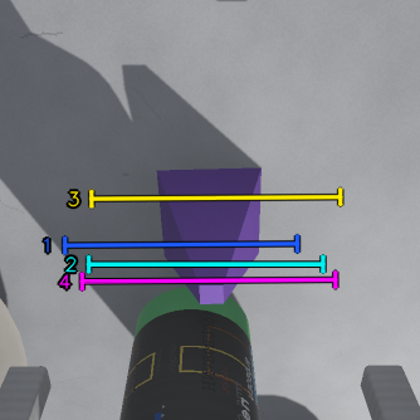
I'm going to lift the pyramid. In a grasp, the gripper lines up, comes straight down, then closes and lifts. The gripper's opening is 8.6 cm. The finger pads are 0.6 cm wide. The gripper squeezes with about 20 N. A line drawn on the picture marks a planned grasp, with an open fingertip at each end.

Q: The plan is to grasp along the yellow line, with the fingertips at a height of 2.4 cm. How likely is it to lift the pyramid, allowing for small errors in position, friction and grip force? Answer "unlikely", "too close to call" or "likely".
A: unlikely
